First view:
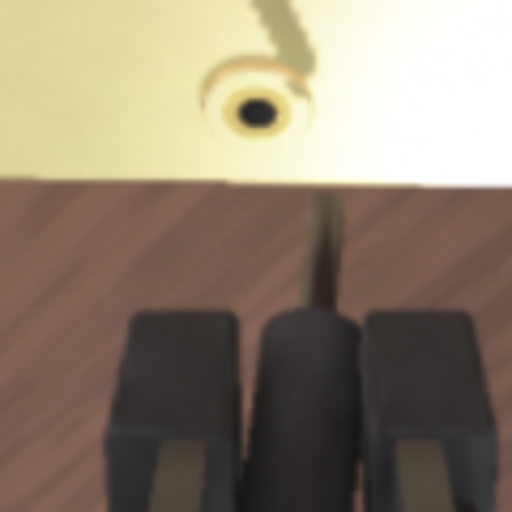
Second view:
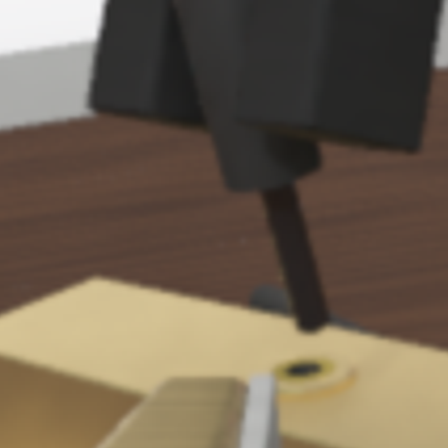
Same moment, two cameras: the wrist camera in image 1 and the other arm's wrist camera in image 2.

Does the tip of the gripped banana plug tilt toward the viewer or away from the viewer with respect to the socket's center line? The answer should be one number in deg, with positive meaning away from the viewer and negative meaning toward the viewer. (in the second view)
0
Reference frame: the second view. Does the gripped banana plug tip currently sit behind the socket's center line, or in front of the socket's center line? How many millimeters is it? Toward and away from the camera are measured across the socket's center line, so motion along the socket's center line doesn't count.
In front, 9.0 mm
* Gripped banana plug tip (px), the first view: x=328, y=199
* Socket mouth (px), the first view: x=257, y=113
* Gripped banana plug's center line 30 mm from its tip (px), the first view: x=303, y=443
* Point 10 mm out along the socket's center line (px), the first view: x=255, y=177
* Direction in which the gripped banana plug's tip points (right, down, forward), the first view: [0.09, -0.77, 0.63]
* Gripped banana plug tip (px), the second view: x=314, y=329
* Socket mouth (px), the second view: x=303, y=369
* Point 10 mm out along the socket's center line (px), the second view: x=293, y=288
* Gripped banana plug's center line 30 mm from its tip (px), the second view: x=246, y=66
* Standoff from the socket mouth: 8.0 mm
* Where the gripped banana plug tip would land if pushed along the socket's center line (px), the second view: x=322, y=397
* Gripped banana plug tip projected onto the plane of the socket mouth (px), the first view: x=327, y=148
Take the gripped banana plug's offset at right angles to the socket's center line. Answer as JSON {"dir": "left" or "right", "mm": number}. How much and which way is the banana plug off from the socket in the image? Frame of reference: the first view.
{"dir": "right", "mm": 7.6}
